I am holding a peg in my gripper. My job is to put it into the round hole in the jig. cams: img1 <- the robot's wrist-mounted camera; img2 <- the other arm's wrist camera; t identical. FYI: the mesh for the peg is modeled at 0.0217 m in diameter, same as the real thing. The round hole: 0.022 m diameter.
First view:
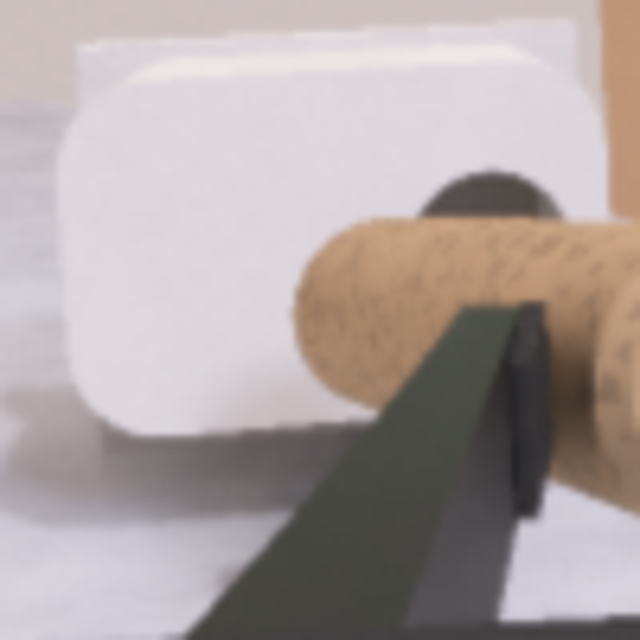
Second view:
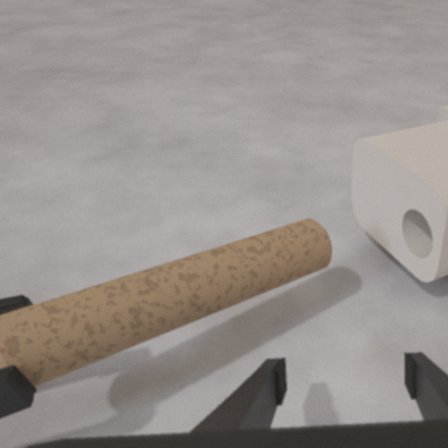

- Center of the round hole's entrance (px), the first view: [491, 251]
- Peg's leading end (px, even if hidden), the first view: [384, 311]
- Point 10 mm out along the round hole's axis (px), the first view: [496, 262]
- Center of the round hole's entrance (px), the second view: [416, 234]
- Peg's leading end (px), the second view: [318, 242]
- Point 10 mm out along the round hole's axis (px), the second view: [397, 240]
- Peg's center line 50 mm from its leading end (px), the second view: [207, 282]
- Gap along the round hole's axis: 40.0 mm
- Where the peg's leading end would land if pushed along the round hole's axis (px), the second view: [396, 218]
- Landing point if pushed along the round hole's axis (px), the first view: [377, 261]

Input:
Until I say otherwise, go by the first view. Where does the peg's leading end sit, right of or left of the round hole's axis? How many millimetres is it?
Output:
Left, 15.0 mm

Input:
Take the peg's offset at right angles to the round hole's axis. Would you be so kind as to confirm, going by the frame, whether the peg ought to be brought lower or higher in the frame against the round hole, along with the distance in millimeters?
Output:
Higher, 0.9 mm

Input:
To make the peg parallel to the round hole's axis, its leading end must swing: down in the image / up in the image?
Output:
Up

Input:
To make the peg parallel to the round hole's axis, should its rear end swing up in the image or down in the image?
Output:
Down

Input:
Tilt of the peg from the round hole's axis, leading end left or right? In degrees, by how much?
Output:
Left, 11°

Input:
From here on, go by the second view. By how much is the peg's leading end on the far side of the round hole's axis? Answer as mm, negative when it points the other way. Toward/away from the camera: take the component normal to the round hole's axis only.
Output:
+11.8

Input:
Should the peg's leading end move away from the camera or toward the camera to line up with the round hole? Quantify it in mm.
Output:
Toward, 11.8 mm
